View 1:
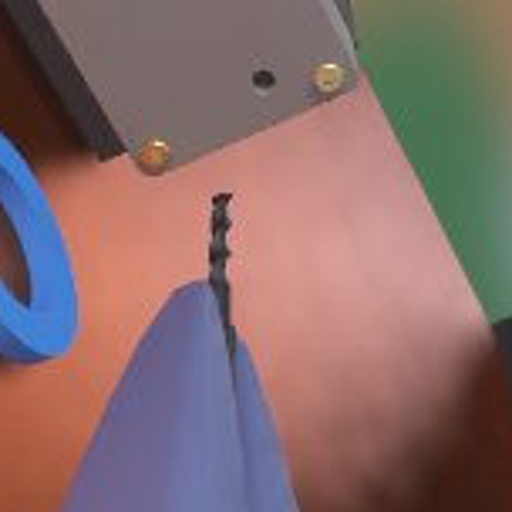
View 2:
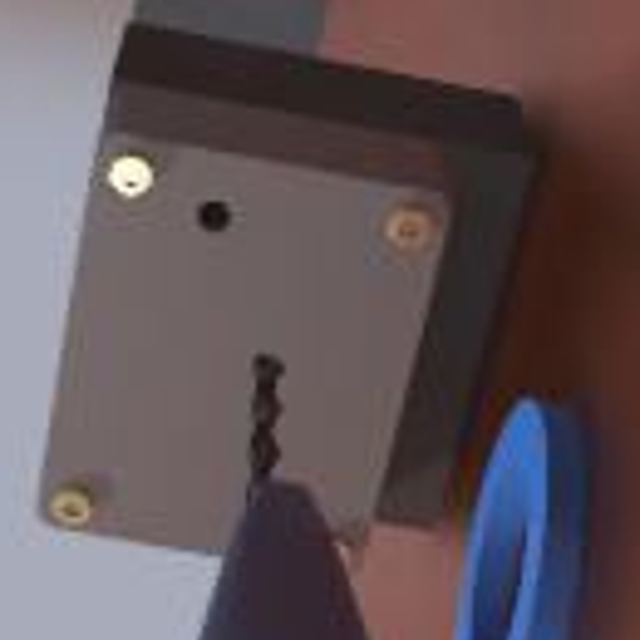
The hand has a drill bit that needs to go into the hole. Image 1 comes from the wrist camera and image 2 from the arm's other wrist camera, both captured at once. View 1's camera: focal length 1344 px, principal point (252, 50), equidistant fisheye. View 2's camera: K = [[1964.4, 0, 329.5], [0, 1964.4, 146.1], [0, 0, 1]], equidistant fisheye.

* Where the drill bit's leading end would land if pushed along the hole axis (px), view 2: (276, 229)

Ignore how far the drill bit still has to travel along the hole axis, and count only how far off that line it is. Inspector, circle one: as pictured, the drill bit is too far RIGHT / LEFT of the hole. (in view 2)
Right

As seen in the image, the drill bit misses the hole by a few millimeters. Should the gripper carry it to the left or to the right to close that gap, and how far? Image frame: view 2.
To the left, 8.6 mm
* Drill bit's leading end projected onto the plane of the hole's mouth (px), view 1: (224, 98)
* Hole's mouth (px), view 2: (214, 216)
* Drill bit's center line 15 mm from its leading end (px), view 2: (266, 428)
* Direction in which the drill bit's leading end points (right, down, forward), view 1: [0.00, -0.40, 0.92]
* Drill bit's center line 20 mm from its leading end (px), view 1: (219, 259)

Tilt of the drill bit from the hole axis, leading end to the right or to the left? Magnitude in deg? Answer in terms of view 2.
0°
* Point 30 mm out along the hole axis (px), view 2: (202, 316)
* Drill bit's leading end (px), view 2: (269, 362)
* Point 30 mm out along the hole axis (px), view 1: (266, 155)
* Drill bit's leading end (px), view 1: (222, 197)
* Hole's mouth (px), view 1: (263, 81)
